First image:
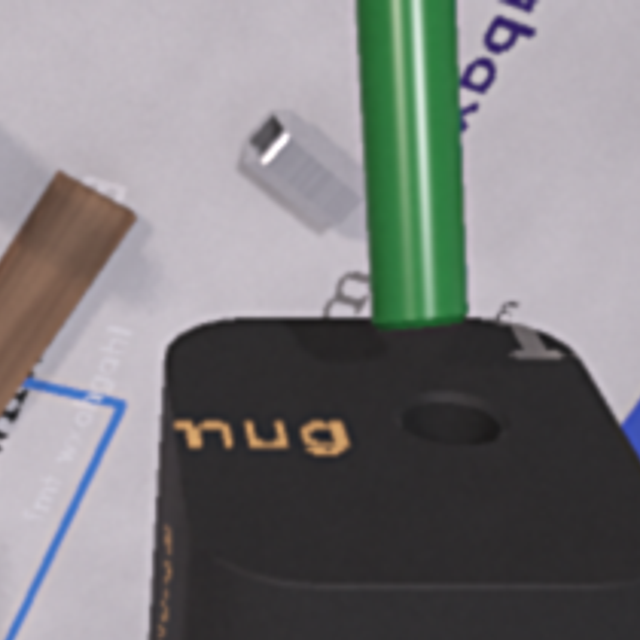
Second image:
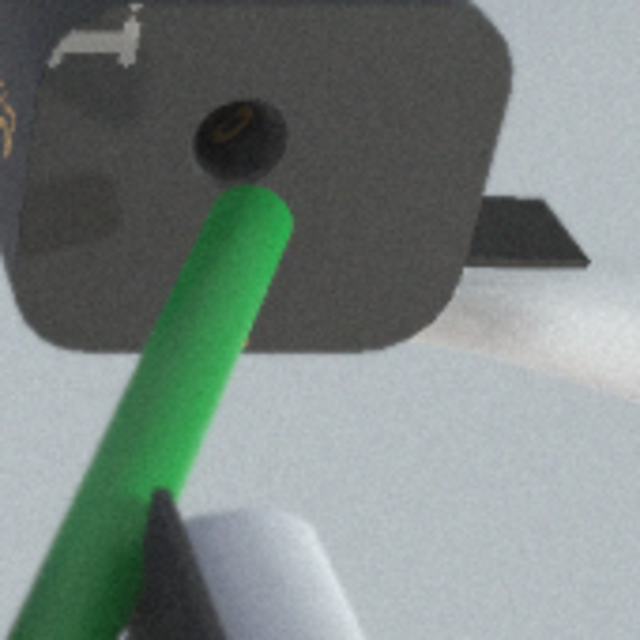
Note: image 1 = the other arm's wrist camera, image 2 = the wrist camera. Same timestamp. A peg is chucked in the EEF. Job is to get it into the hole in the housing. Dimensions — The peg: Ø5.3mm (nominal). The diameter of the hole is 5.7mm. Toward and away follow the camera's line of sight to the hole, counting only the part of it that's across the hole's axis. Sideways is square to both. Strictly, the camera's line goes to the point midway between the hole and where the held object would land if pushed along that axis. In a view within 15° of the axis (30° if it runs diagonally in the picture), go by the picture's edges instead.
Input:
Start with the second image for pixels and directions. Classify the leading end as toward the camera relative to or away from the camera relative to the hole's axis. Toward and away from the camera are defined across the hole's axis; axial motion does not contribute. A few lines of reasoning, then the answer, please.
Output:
The second image: leading end at (251, 218), hole at (237, 143)
The first image: leading end at (420, 326), hole at (452, 417)
Let g be the gap along the axis, d the offset away from the second image's camera, and s the offset to the right in the second image
s ≈ -1.5 mm
In the second image it looks 4.6 mm out along the axis: 0.48 g + 0.88 d + 0.01 s = 4.6
In the first image it looks 4.7 mm out along the axis: 0.89 g - 0.35 d - 0.28 s = 4.7
Solving: g = 5.7 mm, d = 2.2 mm
=> Away

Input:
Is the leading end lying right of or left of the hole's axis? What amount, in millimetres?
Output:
Left, 1.5 mm
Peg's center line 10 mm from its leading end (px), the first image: (411, 137)
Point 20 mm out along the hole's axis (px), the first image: (517, 56)
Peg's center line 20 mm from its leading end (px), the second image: (176, 386)
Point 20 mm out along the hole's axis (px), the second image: (321, 285)
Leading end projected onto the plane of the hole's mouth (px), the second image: (230, 181)
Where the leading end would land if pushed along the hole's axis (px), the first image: (405, 418)

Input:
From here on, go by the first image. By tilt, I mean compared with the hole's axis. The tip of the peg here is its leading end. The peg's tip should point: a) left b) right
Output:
a

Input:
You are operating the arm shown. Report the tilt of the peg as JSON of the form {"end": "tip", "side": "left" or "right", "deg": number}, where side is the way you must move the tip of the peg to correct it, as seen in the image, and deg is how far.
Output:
{"end": "tip", "side": "left", "deg": 12}
